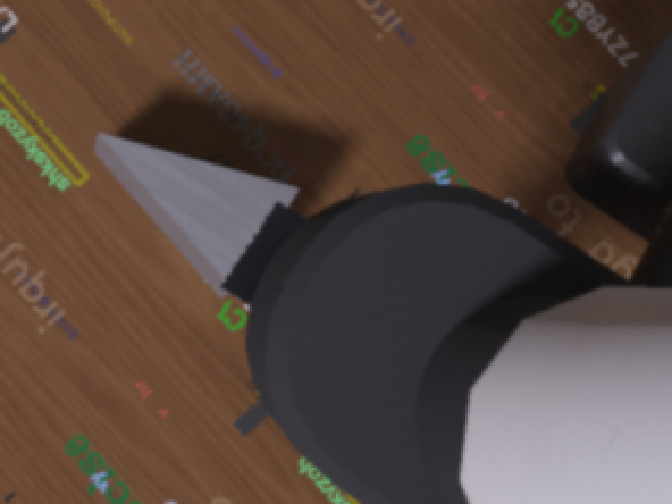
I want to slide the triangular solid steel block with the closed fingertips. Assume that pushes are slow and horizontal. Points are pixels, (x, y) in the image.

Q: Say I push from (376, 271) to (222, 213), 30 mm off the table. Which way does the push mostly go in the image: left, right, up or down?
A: left

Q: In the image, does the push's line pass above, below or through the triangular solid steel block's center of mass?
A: Through it

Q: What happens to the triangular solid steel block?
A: It slides along with almost no turn.
